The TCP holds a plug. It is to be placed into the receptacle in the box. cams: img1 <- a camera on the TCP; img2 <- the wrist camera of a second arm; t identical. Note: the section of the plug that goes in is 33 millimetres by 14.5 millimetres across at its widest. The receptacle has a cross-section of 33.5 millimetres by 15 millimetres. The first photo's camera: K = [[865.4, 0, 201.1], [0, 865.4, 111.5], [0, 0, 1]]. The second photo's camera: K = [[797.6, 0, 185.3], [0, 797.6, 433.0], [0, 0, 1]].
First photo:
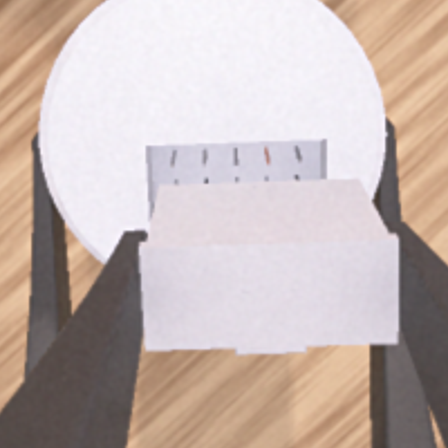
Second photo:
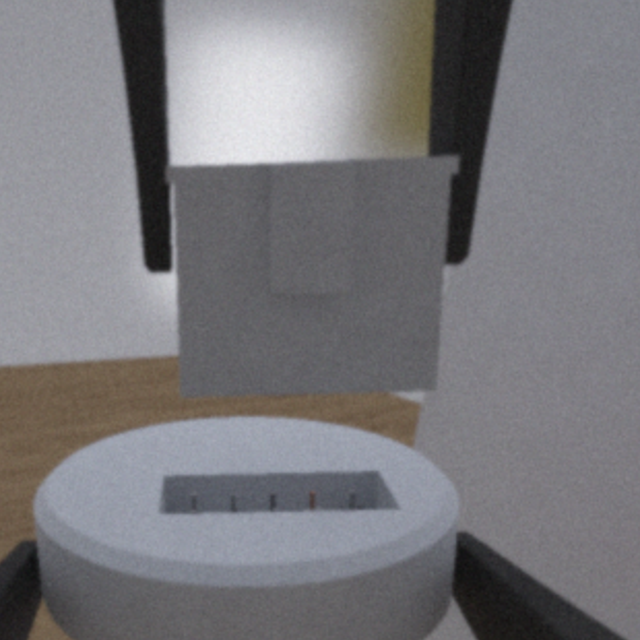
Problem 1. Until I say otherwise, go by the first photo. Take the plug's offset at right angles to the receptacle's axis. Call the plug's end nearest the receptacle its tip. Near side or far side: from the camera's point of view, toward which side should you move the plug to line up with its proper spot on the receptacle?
Near side
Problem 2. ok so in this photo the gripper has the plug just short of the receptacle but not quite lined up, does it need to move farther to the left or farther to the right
farther to the left
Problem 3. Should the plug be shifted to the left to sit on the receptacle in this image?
Yes
